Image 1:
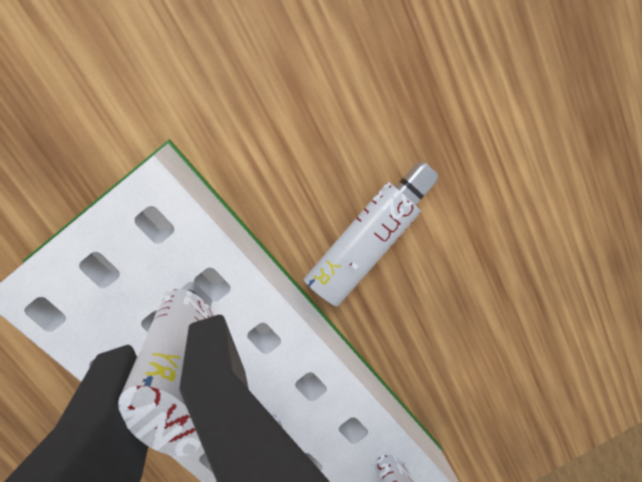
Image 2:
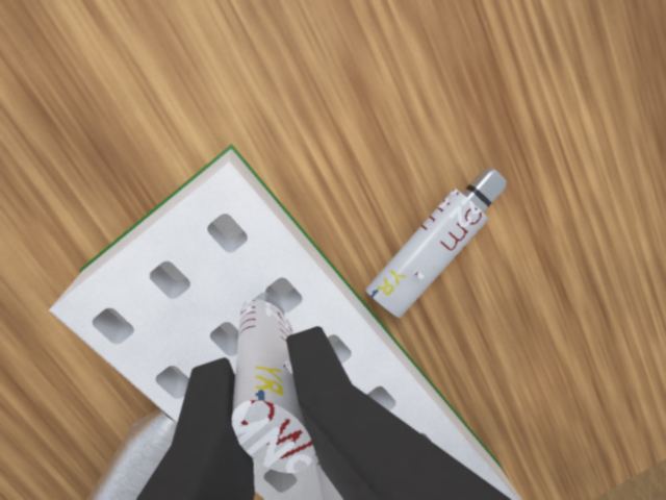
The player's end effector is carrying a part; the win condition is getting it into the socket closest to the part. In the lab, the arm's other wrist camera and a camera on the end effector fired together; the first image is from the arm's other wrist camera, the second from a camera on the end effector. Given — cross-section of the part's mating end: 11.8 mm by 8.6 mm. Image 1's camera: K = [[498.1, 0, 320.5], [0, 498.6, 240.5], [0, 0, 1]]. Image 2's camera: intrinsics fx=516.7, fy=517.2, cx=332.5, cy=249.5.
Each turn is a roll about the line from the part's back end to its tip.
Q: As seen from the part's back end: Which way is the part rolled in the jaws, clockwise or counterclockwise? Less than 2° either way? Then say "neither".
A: Counterclockwise
